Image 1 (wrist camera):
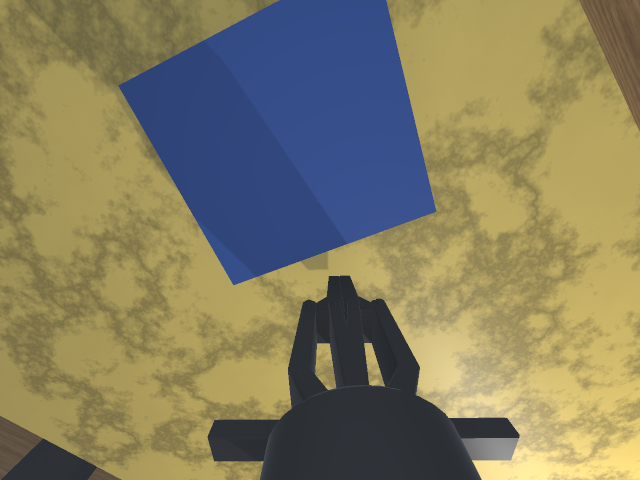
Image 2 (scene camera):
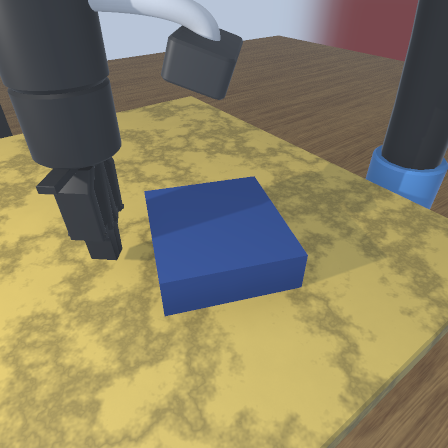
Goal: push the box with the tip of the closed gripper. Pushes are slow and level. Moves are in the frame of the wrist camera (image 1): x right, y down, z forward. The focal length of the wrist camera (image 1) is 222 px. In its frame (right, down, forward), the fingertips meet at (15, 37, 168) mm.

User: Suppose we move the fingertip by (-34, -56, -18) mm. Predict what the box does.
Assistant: It slides, and turns clockwise by about 15° (seen from above).

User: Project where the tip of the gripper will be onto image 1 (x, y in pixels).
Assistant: (291, 212)

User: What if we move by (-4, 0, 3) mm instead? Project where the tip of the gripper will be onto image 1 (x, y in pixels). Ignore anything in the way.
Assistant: (333, 288)

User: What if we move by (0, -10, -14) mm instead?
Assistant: (341, 280)

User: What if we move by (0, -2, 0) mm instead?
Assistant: (339, 287)

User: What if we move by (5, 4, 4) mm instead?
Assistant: (344, 293)

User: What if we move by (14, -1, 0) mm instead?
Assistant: (358, 287)

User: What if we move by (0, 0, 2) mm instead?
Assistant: (339, 289)

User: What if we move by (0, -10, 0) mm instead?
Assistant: (339, 276)
